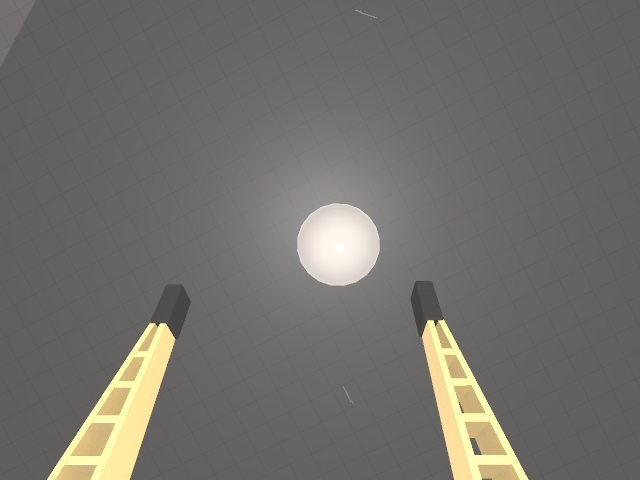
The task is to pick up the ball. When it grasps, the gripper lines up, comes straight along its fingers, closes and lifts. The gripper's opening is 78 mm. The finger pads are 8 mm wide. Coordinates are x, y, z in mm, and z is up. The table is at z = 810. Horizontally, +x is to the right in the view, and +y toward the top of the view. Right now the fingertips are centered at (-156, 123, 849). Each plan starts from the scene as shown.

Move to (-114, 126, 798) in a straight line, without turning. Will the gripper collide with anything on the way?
Yes.

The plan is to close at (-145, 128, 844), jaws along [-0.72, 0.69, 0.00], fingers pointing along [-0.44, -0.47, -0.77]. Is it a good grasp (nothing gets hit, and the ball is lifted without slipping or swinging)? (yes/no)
no

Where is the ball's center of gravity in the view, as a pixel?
(338, 244)

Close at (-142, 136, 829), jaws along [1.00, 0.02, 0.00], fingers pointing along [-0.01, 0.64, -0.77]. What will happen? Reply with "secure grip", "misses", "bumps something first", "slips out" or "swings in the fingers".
secure grip

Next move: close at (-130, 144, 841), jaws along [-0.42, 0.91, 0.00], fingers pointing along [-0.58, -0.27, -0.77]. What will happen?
The fingers miss it, and close on air.

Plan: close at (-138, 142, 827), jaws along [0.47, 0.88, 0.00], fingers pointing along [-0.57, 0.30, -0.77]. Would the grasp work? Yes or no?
Yes

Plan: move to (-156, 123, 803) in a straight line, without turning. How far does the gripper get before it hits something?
About 37 mm

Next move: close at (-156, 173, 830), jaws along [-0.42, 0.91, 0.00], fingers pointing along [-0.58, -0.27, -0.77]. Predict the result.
A finger hits the ball on the way in.

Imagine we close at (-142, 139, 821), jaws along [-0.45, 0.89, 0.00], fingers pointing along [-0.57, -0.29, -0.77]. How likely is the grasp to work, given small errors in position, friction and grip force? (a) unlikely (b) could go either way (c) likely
c

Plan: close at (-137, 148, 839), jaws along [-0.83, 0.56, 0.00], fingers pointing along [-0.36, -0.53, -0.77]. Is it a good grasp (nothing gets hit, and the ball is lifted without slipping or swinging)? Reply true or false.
false

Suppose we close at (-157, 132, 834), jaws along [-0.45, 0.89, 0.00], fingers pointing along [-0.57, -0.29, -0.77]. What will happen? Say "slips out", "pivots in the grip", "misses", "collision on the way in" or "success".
slips out

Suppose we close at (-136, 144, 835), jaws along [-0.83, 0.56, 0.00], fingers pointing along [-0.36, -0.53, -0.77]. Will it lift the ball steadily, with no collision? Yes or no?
No

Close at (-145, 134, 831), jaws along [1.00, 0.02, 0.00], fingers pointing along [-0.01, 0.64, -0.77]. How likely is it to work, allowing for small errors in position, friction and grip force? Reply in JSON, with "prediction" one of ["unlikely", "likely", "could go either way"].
{"prediction": "could go either way"}
